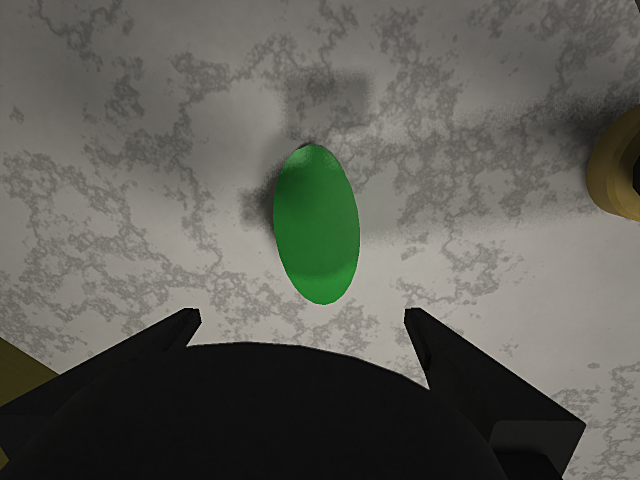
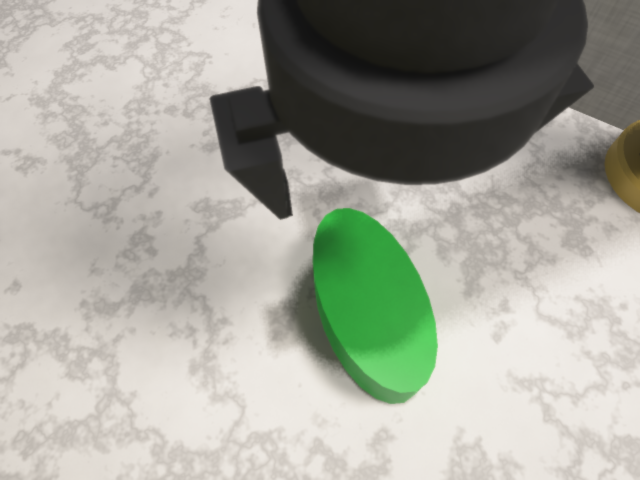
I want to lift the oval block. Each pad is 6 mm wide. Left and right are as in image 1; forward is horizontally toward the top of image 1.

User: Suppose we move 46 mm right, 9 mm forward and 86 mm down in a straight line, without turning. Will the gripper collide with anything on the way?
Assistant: No
